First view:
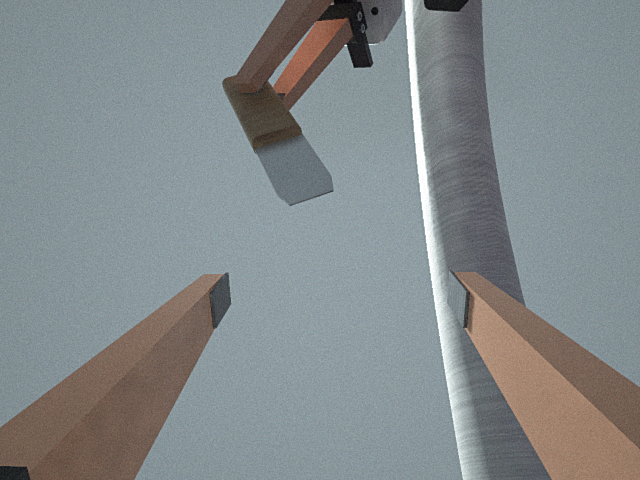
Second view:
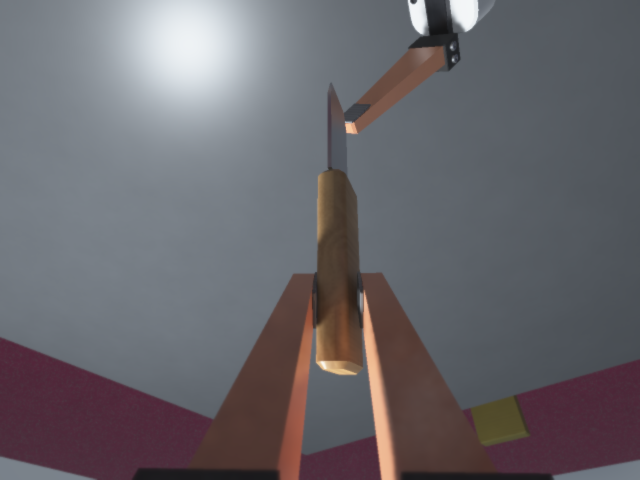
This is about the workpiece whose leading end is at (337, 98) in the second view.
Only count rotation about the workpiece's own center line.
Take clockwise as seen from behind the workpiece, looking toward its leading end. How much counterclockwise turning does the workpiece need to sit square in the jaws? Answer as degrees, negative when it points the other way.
-16
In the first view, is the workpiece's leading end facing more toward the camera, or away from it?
toward
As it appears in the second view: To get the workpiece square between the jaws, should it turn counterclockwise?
no
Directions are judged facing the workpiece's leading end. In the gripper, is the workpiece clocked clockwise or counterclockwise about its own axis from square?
clockwise
